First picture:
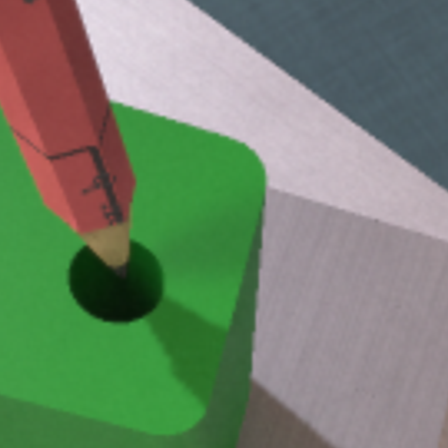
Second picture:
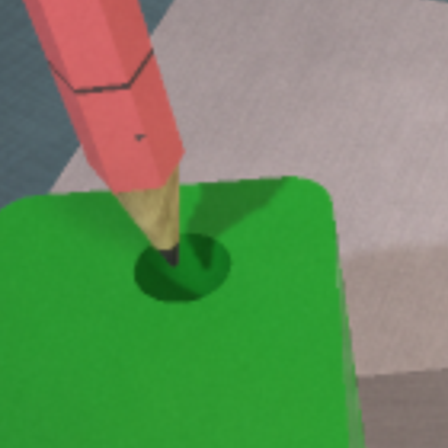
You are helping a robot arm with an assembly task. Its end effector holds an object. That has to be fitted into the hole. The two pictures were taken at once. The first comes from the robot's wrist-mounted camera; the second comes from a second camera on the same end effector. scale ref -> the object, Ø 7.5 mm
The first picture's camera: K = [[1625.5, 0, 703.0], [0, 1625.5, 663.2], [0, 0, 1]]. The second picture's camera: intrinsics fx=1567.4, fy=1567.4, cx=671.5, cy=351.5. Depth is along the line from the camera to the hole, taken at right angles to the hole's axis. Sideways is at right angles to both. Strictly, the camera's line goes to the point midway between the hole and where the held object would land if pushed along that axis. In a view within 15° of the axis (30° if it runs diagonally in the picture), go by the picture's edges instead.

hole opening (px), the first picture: (116, 279)
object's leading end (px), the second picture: (174, 263)
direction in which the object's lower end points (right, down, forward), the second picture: [-0.07, 0.53, 0.85]
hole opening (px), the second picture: (182, 267)
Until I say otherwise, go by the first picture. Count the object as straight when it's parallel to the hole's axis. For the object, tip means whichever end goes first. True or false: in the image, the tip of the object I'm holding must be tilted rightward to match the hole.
False
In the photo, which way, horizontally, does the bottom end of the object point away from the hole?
Right
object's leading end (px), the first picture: (122, 273)
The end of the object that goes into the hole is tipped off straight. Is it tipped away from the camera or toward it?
toward
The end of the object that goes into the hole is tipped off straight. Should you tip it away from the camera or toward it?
away
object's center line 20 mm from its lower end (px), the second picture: (122, 115)
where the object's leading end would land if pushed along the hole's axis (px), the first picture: (122, 274)
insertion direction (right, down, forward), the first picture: [-0.29, 0.16, 0.94]
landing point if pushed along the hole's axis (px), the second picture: (174, 265)
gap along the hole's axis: 0.2 mm
